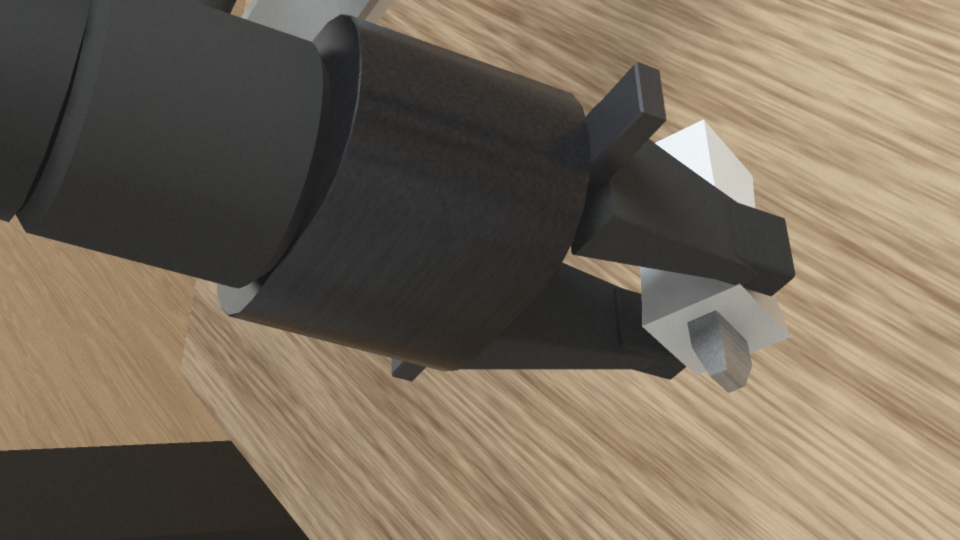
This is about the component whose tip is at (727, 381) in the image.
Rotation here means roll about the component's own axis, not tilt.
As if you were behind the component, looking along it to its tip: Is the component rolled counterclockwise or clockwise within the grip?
Counterclockwise

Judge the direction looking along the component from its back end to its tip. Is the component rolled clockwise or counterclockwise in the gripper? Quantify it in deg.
27 degrees counterclockwise

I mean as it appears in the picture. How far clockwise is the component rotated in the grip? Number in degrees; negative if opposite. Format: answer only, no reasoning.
27

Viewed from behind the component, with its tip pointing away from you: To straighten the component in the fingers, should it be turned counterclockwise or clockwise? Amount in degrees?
27 degrees clockwise

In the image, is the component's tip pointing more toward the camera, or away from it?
Toward
